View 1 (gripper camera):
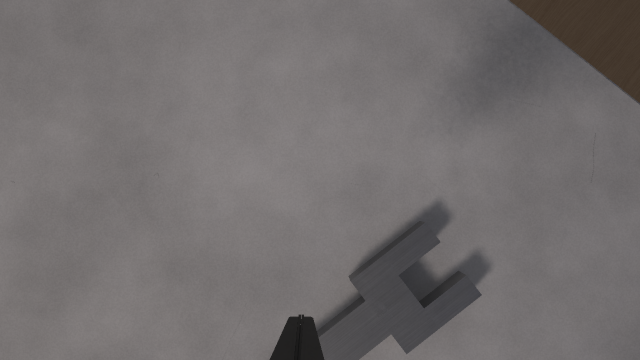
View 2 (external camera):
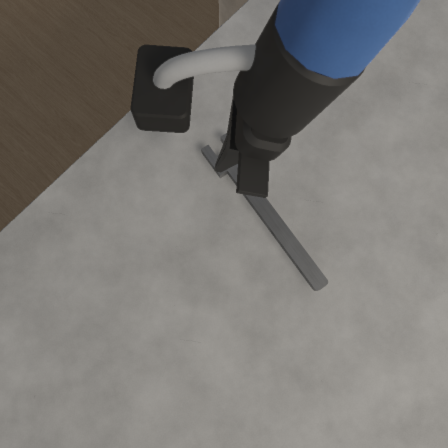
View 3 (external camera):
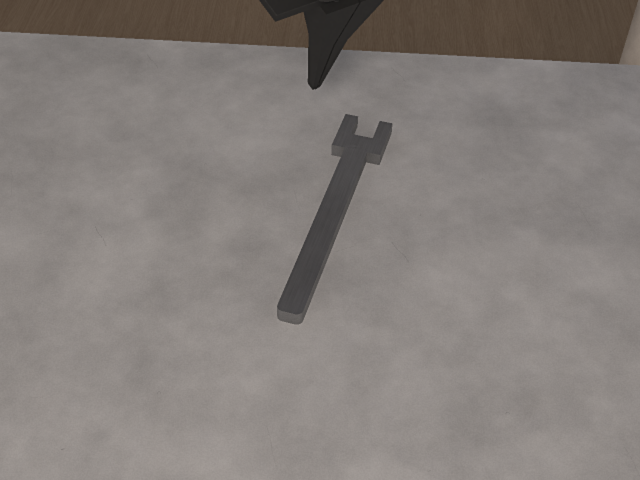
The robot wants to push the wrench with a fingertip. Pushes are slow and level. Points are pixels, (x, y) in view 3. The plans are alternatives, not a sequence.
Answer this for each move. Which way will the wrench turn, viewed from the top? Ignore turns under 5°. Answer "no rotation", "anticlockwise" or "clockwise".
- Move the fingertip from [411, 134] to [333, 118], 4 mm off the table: anticlockwise
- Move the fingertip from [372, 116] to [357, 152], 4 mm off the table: no rotation
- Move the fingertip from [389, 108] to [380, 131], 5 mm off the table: no rotation
